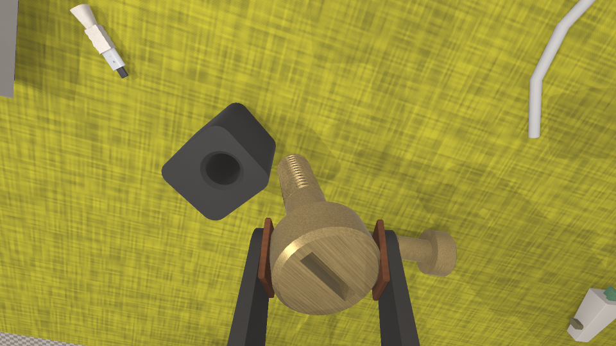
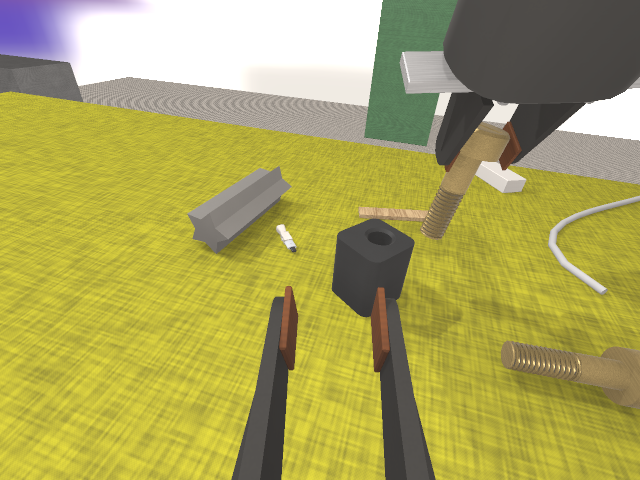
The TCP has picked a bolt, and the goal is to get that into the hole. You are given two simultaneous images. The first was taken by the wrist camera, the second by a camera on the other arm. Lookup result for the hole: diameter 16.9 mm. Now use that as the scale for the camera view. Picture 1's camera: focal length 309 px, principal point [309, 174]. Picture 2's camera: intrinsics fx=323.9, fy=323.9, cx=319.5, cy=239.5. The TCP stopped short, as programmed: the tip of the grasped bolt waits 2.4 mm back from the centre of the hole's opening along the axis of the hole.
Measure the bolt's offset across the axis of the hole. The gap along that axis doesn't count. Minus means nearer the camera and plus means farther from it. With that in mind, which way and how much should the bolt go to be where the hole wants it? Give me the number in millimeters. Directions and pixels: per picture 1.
+13.4 mm
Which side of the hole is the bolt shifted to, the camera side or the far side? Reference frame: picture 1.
The camera side, 13.4 mm.
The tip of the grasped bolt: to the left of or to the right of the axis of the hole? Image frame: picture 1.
right
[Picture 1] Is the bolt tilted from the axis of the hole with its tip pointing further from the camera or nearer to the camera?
further
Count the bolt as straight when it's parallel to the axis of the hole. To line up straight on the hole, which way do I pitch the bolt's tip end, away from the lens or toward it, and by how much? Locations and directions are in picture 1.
Toward the lens, 3°
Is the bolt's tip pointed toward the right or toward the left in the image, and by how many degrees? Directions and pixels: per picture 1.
Toward the left, 8°
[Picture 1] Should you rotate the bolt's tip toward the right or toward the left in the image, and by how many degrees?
Toward the right, 8°
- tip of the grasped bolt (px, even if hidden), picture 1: [293, 168]
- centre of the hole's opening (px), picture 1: [222, 171]
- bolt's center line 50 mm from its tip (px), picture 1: [313, 229]
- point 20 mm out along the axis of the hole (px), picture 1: [211, 191]
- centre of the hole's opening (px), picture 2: [380, 236]
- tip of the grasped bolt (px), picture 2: [430, 233]
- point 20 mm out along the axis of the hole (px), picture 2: [385, 210]
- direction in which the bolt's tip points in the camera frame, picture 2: [-0.21, 0.80, 0.56]
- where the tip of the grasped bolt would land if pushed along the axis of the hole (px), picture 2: [429, 236]
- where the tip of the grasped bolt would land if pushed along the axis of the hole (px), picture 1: [293, 166]
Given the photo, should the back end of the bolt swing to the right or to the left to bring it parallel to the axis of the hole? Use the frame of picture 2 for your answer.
left
